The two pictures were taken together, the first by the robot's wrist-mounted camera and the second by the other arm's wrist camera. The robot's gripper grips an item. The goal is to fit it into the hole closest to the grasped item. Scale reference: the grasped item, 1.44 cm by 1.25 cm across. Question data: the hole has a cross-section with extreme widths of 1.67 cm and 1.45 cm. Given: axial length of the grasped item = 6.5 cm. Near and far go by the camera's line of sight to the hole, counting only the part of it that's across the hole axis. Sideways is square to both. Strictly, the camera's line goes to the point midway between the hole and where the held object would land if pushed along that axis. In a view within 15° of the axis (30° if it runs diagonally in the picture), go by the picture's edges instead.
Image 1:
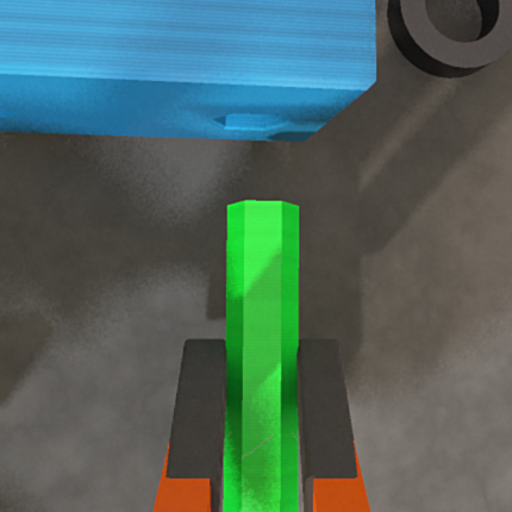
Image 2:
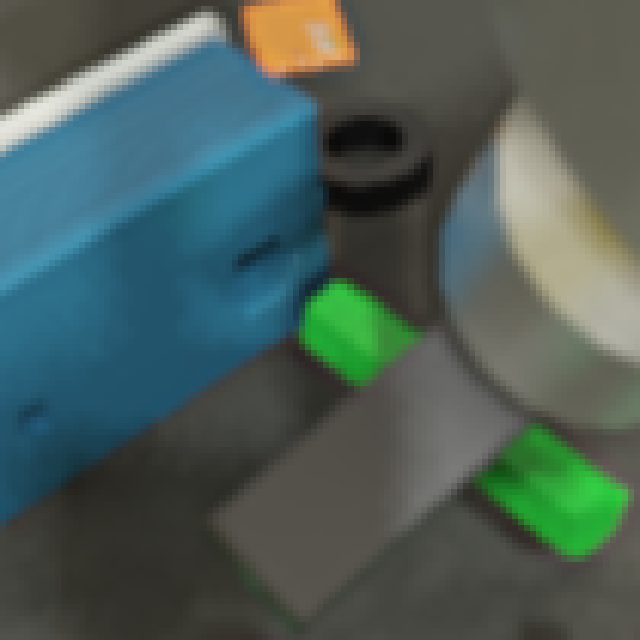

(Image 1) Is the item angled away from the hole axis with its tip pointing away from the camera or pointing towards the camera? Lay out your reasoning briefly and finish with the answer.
If it were straight, the item would be seen about 83° from end-on
It's seen about 81° from end-on
Its back end leans 83 - 81 = 2° towards the camera, so its tip points away from the camera
Answer: Away
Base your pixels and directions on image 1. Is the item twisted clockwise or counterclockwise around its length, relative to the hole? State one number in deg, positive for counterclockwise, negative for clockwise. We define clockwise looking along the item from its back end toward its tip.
10
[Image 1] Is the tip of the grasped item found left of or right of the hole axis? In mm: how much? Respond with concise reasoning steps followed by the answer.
Tip at (263, 205), hole at (250, 122)
Gap along the axis ≈ 17.1 mm
Pushed straight in, it lands at (263, 122)
Its miss has a component of 12.4 px right
Scale that way ≈ 4.89 px/mm
Offset = 12.4 / 4.89 = 2.5 mm
Answer: 2.5 mm right
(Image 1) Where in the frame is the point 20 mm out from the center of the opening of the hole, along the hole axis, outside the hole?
(250, 219)
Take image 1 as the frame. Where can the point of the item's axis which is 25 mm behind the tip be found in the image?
(262, 330)
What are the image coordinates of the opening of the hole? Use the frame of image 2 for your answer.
(261, 277)
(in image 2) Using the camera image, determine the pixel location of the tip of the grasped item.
(330, 315)
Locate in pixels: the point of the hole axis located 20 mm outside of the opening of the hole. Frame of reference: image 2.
(330, 332)
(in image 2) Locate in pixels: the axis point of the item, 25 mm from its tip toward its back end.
(423, 387)
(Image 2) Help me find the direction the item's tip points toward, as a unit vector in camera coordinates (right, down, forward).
[-0.68, -0.54, 0.49]
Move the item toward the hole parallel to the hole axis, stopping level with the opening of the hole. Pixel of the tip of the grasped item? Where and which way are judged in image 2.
(271, 269)
